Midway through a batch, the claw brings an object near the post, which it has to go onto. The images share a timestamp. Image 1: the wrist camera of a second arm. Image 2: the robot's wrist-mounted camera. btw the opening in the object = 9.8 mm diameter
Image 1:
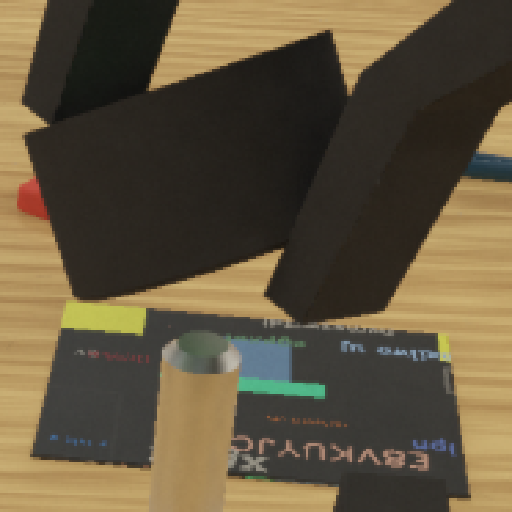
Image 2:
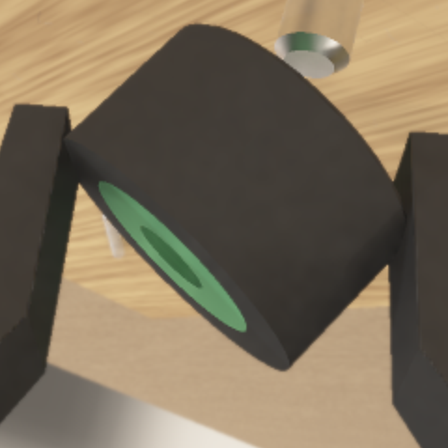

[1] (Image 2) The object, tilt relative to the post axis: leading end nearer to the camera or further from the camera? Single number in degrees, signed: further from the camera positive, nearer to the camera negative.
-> -4
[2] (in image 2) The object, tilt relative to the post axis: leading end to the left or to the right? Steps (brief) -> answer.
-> Leading end at (289, 139)
10 mm back along its center line: (230, 198)
If it were straight, that would be at (269, 217)
The difference has a component of 43.1 px to the left
At about 8.83 px/mm, that's 43.1 / 8.83 = 4.9 mm
Its tail end leans asin(4.9 / 10) = 29° that way, so its leading end points to the right
Final answer: right
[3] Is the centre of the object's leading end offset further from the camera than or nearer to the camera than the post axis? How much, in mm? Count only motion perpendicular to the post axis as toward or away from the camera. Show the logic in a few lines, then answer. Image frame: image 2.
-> Image 2: leading end at (289, 139), post at (309, 64)
Image 1: leading end at (223, 252), post at (203, 343)
Let g be the gap along the axis, d the offset away from image 2's camera, and s the offset to the right in image 2
s ≈ 0.0 mm
In image 2 it looks 8.9 mm out along the axis: 0.87 g + 0.5 d = 8.9
In image 1 it looks 10.5 mm out along the axis: 0.88 g - 0.33 d - 0.34 s = 10.5
Solving: g = 11.3 mm, d = -1.8 mm
Final answer: 1.8 mm nearer
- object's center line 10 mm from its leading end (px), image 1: (198, 167)
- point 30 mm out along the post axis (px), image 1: (230, 96)
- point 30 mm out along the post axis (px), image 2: (250, 293)
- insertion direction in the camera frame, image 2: [0.27, -0.90, 0.34]
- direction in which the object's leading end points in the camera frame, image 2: [0.70, -0.69, 0.19]
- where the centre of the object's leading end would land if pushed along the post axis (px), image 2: (310, 57)
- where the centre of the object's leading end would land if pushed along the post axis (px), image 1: (213, 340)
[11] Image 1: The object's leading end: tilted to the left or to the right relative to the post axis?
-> right
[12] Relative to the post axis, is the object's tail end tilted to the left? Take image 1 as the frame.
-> yes
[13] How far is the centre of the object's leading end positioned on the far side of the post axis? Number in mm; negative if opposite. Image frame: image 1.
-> +1.2
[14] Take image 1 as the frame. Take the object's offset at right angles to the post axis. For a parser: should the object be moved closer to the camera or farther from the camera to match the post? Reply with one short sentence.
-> It should be moved closer to the camera.
